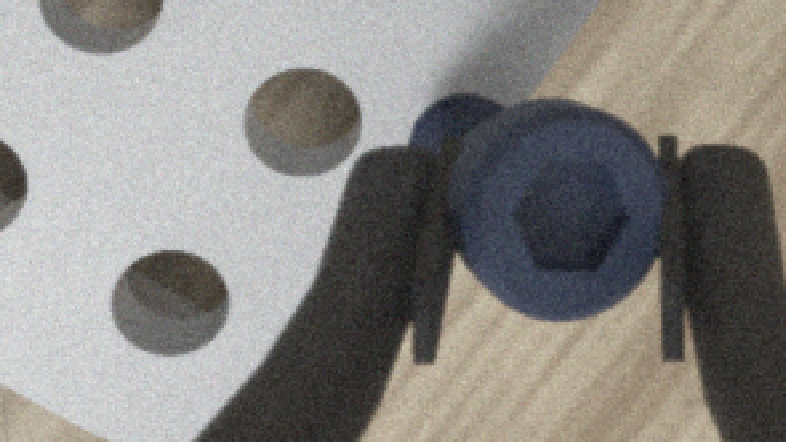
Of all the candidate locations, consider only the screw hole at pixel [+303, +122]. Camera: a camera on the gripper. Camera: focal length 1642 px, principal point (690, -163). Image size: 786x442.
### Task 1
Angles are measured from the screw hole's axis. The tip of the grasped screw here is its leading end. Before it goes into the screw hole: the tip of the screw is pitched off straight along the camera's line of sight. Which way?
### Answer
Away from the lens
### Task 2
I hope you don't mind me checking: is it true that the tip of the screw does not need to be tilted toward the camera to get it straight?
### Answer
No
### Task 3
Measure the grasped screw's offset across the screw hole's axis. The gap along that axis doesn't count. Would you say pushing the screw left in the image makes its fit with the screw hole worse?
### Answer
No
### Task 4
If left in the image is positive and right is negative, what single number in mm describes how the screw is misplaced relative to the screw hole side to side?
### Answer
-14.7 mm
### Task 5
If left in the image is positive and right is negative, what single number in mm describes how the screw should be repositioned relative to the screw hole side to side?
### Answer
+14.7 mm
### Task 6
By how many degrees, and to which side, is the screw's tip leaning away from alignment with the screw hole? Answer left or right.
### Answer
10 degrees, left
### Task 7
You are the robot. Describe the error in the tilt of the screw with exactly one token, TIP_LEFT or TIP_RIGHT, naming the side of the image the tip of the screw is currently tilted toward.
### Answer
TIP_LEFT
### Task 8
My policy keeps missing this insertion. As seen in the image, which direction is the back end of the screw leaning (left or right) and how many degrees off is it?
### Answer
Right, 10 degrees
